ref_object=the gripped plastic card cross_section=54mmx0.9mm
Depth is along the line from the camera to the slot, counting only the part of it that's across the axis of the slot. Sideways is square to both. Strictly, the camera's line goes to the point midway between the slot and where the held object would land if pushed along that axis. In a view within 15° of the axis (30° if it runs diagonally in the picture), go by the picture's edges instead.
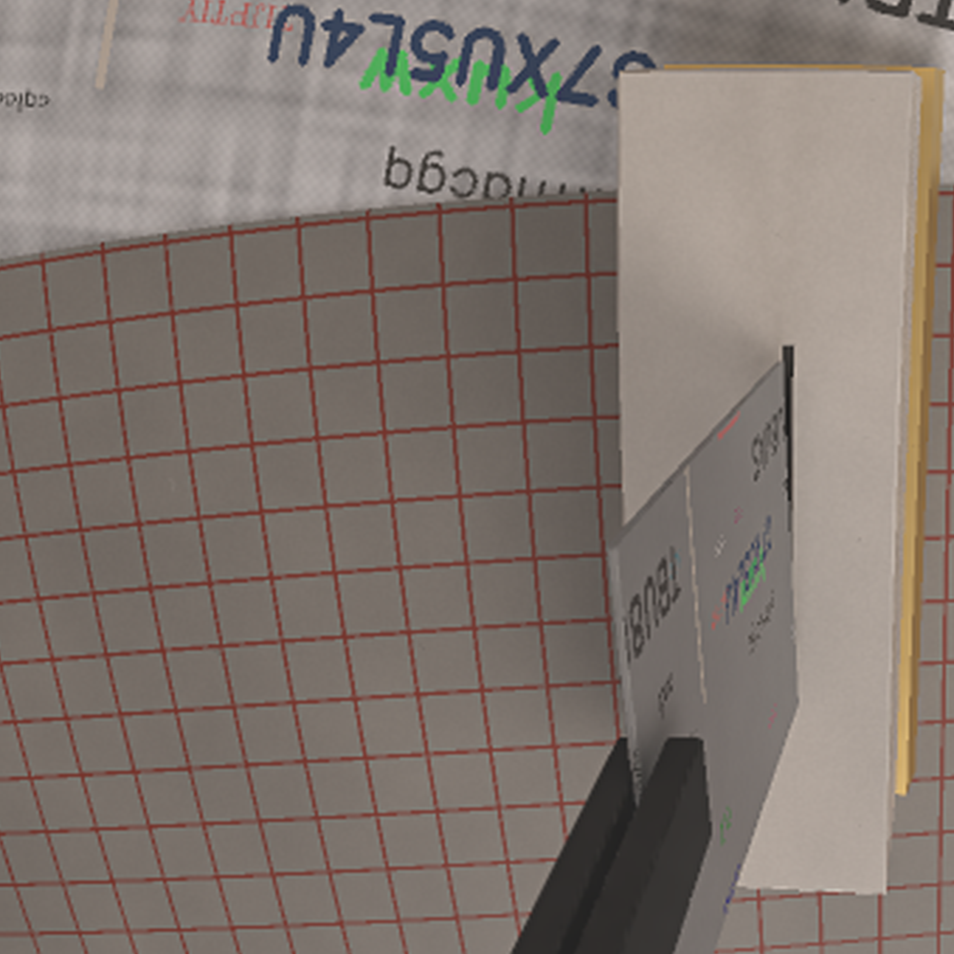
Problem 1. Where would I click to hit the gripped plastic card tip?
(787,539)

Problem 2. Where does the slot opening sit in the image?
(786,524)

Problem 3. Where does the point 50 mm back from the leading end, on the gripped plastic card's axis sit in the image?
(719,672)

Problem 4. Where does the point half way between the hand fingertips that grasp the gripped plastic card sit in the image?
(666,783)

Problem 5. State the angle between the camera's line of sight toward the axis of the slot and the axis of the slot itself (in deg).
19°

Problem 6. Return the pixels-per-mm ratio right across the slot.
6.6

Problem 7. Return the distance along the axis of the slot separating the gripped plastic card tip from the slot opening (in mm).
1.3 mm

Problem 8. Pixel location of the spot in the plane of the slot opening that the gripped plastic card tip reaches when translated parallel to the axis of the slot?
(788,536)

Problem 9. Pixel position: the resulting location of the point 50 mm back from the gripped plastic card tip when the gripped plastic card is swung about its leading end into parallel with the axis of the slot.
(734,673)

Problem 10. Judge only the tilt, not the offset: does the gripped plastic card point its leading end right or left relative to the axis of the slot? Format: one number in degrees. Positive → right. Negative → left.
2

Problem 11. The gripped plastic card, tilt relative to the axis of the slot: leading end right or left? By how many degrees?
right, 2°

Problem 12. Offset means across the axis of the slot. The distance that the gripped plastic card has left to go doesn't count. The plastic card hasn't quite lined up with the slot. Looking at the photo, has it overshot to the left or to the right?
It has overshot to the right.

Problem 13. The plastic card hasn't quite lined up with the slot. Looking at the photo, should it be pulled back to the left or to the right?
It should be pulled back to the left.

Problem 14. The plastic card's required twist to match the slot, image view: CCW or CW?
CW

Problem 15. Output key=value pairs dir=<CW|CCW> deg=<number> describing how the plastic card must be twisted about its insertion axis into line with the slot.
dir=CW deg=3

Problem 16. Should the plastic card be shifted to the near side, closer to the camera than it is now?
Yes

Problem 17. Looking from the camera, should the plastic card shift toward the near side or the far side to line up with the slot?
Near side
